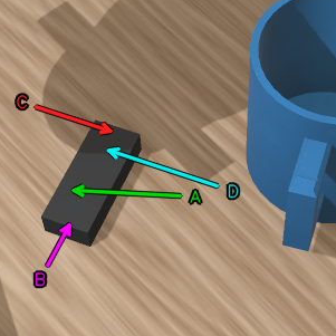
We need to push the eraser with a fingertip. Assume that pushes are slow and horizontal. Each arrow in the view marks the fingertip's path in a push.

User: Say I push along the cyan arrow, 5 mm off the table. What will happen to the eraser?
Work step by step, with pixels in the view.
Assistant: The push goes from [217, 186] to [108, 150].
In the view, it goes mostly left.
The center of mass is at [93, 181].
The push's line passes above the center of mass.
Pushing left, above the center of mass, turns it counterclockwise.
Answer: It slides, and turns counterclockwise by about 35° (seen from above).
